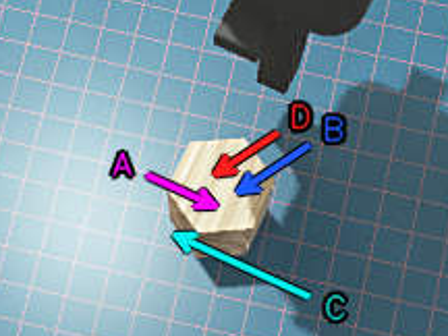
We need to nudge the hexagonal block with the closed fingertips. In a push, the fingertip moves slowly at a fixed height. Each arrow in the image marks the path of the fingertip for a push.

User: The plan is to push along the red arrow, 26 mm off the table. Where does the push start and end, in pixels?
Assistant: From (276, 134) to (216, 173)

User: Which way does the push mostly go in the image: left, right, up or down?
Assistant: left

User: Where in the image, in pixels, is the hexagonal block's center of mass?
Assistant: (219, 201)

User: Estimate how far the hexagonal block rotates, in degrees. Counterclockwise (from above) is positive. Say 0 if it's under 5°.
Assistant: 33
